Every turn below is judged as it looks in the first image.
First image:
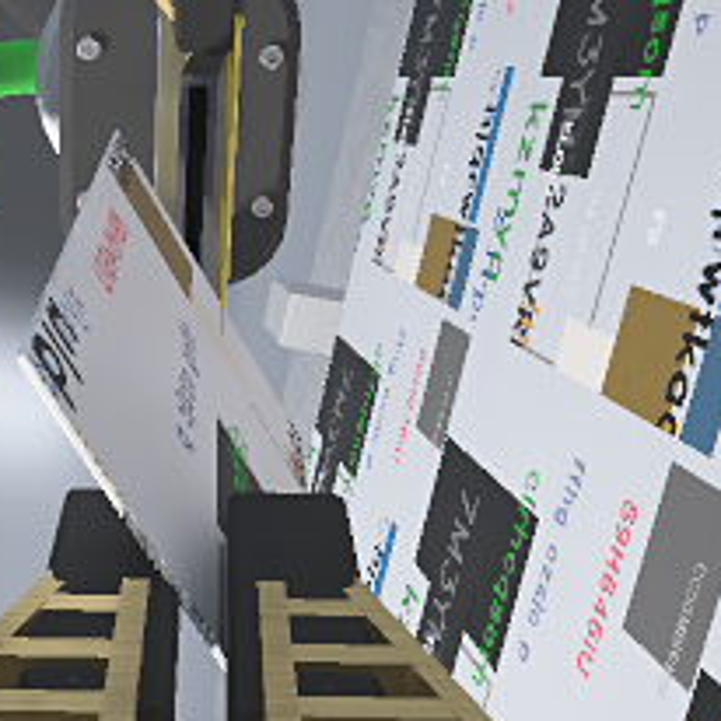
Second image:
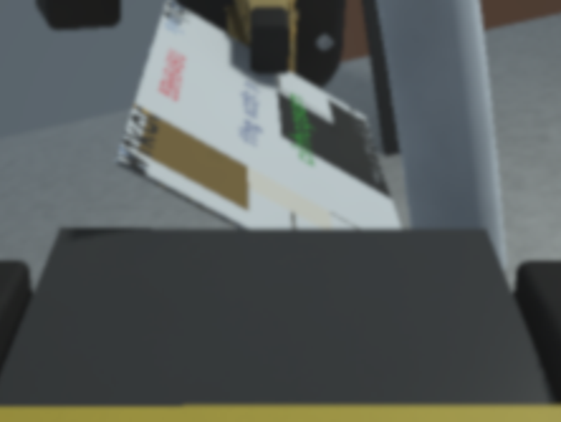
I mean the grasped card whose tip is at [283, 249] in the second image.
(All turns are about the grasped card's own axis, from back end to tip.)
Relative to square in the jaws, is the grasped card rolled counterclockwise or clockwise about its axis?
counterclockwise
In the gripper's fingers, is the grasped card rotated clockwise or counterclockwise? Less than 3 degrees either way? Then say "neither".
counterclockwise
